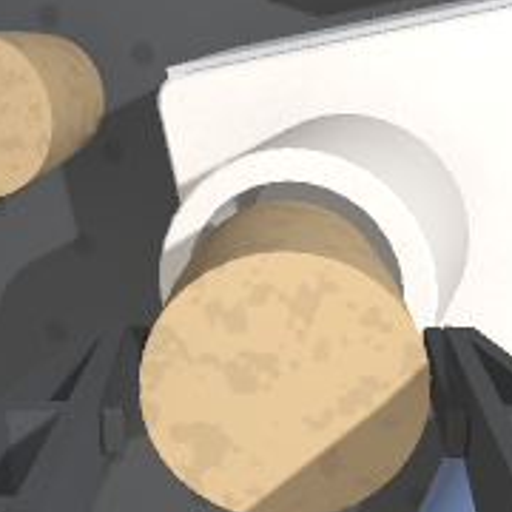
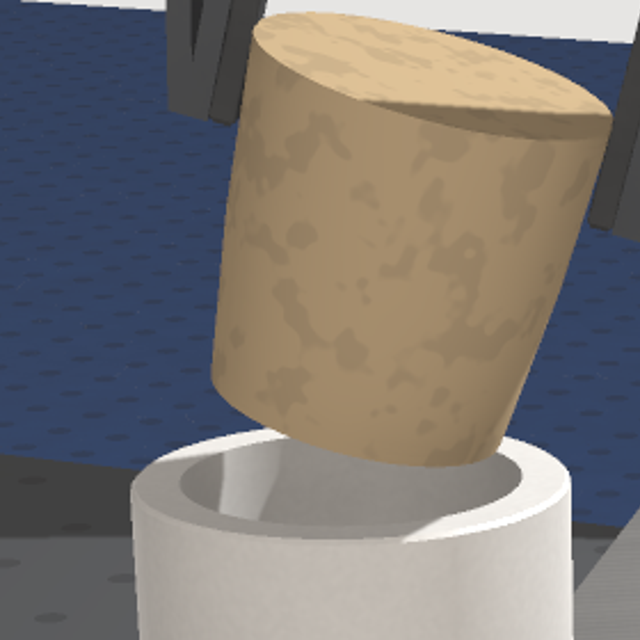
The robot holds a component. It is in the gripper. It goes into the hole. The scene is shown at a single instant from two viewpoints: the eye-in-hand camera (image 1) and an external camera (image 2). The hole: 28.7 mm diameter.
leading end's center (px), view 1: (285, 297)
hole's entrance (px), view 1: (293, 291)
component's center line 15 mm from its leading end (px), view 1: (284, 341)
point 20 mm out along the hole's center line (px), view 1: (247, 338)
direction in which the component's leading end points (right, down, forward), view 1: [0.02, -0.32, 0.95]
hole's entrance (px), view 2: (351, 477)
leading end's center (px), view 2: (357, 406)
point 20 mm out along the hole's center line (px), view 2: (342, 241)
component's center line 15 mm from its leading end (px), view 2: (397, 236)
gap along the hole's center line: 6 mm
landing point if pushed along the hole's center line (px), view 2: (359, 474)
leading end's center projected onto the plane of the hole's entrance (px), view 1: (297, 284)
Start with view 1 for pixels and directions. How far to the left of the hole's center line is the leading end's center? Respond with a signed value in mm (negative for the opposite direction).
-1
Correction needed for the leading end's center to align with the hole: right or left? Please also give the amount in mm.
1 mm left
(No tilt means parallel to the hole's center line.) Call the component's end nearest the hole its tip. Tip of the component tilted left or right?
Left
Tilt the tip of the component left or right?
Right
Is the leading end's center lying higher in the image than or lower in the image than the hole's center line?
higher
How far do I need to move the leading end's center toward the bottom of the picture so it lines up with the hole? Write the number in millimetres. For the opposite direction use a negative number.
1
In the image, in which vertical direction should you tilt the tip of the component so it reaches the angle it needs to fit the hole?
Down
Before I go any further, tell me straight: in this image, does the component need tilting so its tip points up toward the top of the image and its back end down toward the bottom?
No
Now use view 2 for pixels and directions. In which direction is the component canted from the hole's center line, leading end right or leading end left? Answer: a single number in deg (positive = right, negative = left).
-15
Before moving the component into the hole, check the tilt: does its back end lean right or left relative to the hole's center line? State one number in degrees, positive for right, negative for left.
15
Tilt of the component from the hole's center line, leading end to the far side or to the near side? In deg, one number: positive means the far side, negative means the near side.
5
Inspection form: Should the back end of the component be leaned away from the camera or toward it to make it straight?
The back end should be leaned 5° away from the camera.
